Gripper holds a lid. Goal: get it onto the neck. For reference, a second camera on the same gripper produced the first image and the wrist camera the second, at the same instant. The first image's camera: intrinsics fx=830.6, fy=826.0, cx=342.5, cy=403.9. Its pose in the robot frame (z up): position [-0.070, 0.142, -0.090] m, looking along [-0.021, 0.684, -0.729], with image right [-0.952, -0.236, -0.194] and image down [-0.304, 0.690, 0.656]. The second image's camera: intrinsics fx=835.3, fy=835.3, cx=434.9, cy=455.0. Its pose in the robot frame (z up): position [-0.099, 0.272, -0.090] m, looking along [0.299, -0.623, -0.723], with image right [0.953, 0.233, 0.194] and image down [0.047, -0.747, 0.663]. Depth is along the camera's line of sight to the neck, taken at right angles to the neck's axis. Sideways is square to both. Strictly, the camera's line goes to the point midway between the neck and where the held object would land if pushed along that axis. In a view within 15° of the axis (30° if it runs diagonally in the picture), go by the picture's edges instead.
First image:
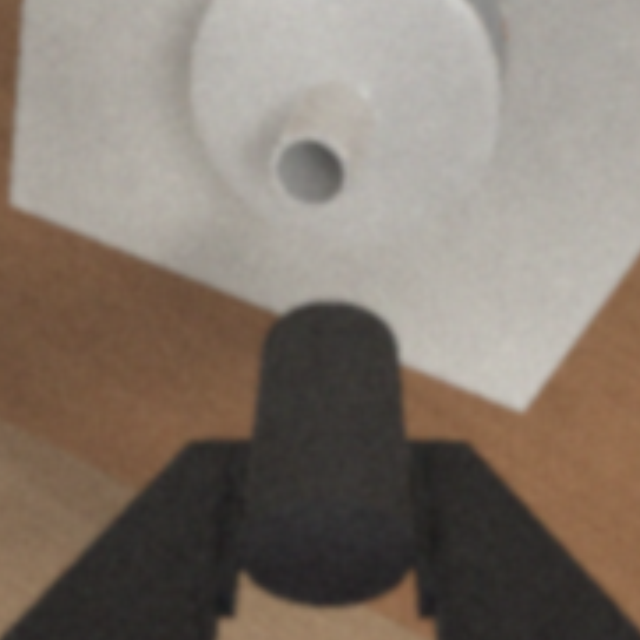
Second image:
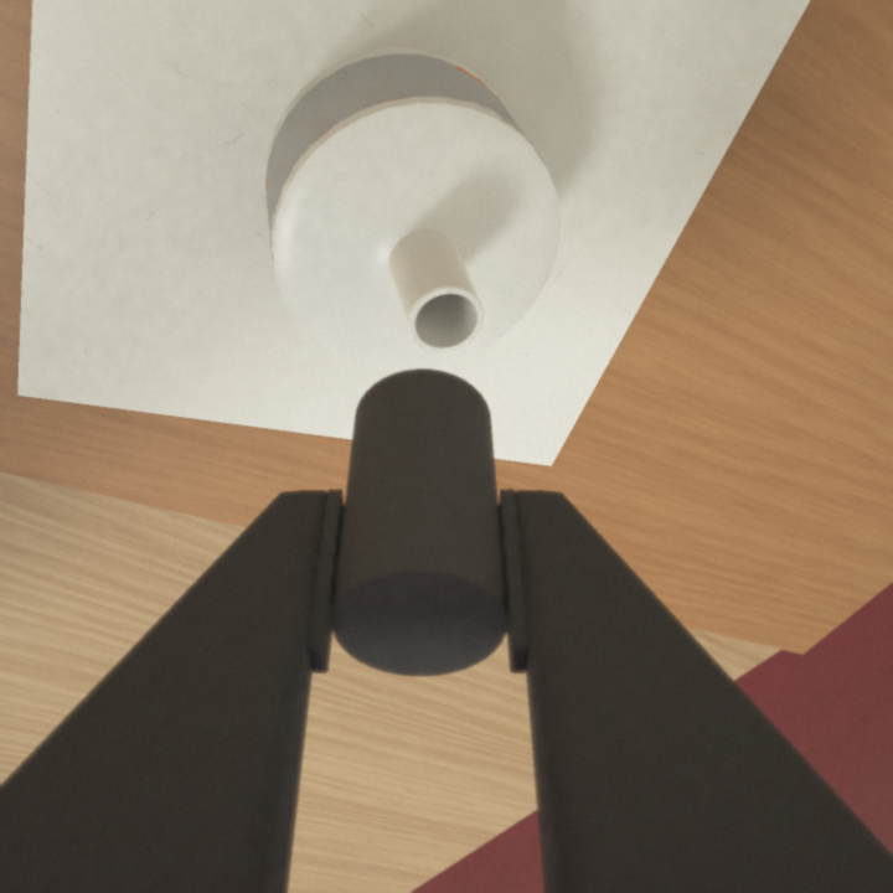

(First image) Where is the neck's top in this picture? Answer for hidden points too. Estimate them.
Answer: (310, 172)
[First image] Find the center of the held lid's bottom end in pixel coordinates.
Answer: (330, 355)
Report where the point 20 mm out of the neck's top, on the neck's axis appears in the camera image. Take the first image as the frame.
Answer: (276, 241)
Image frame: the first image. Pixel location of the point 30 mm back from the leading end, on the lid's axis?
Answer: (327, 546)
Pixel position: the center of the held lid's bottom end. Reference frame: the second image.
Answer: (423, 422)
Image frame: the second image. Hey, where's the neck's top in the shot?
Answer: (446, 321)
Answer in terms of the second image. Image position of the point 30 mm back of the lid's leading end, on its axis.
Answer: (419, 616)
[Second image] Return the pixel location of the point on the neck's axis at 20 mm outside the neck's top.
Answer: (474, 397)
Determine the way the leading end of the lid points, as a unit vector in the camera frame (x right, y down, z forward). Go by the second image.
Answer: [0.00, -0.67, 0.74]
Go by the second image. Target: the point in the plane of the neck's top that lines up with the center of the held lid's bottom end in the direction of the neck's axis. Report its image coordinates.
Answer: (384, 287)
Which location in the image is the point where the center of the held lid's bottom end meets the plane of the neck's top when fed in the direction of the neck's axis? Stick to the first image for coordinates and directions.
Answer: (374, 224)
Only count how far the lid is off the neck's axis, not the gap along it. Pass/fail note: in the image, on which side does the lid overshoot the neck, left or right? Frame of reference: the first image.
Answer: Right
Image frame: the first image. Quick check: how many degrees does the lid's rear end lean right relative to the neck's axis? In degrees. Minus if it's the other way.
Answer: 11
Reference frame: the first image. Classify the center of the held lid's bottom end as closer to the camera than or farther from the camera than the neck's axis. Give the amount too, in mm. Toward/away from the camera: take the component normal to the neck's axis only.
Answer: Farther, 4 mm
